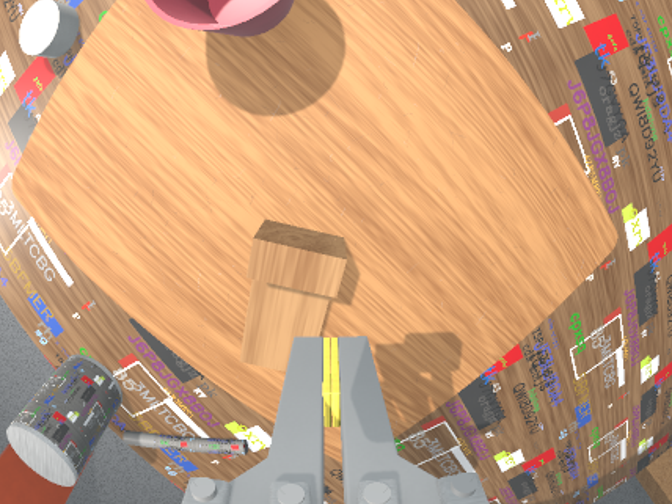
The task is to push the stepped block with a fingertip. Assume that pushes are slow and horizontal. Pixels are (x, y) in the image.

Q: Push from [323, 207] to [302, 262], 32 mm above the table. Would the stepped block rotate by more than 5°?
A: No
